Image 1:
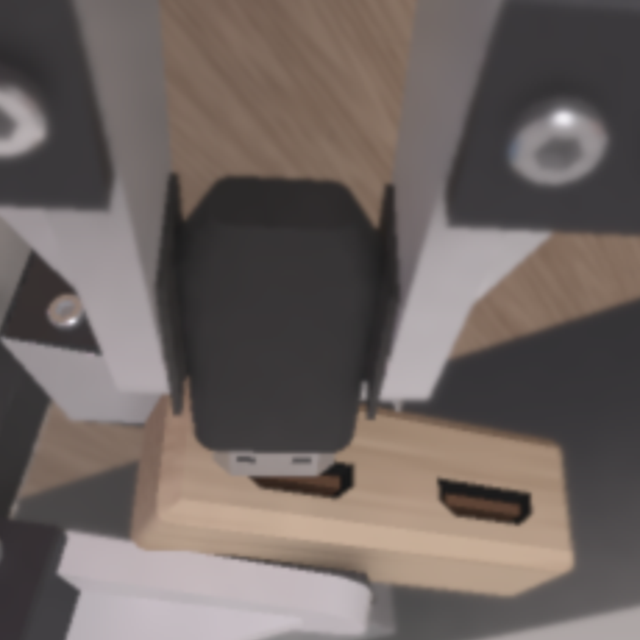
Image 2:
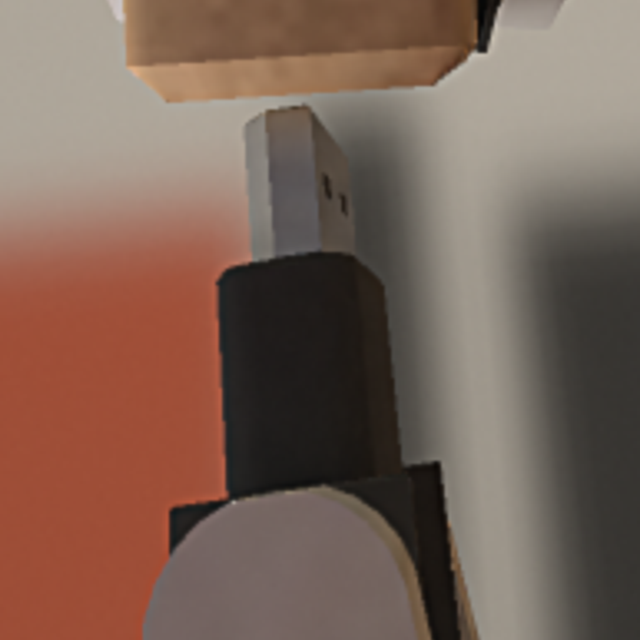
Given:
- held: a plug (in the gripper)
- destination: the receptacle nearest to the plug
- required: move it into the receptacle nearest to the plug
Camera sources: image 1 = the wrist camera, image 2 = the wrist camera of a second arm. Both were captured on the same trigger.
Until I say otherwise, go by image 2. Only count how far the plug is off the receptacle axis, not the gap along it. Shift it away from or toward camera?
Away
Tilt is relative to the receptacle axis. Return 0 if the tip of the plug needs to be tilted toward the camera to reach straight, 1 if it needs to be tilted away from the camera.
0
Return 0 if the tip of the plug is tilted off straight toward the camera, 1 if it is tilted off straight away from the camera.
1
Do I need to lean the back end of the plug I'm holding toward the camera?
No.
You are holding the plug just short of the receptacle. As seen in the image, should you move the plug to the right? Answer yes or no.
Yes
